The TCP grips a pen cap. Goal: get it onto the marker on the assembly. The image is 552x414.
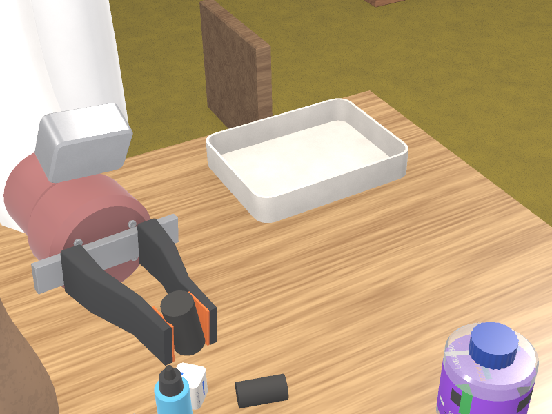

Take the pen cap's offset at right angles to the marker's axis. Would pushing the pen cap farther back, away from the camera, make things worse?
Yes
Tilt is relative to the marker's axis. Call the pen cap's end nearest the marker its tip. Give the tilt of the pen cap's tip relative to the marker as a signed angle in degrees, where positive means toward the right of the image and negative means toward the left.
+7°
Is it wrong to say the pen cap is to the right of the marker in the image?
No
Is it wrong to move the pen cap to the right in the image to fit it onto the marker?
Yes
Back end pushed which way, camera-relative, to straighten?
Away from the camera.
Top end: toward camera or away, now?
toward
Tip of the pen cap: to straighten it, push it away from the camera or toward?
Toward
